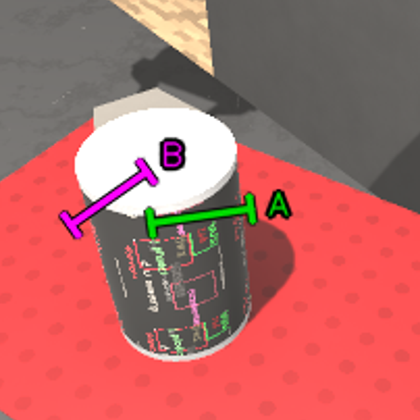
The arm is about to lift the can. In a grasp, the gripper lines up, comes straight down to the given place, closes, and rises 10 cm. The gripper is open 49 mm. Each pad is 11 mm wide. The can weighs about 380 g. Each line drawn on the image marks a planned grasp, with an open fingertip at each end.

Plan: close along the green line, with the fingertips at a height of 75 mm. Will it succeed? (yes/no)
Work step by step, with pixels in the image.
Open fingertips: (151, 223) and (250, 208)
Way in: a finger hits the can at (139, 175).
Answer: no
